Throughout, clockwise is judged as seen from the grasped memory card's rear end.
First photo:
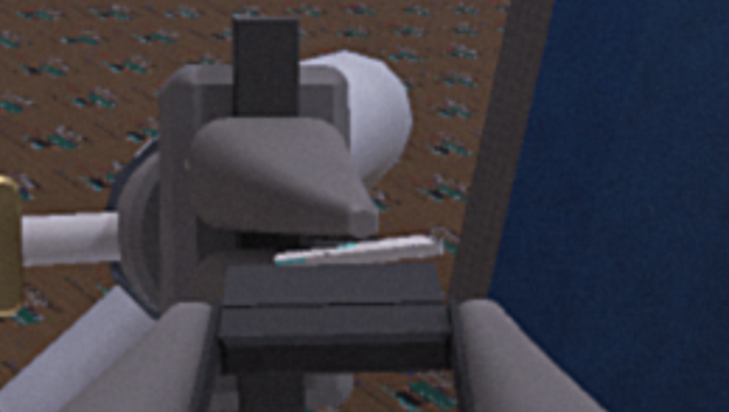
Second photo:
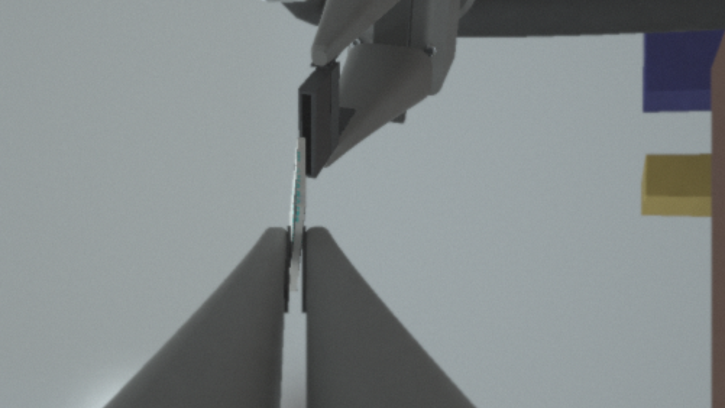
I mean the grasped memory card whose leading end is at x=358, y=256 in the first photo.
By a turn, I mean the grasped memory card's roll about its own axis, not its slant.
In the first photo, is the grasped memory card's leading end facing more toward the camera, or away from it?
Toward
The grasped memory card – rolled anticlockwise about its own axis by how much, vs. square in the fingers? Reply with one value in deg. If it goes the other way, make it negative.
-5
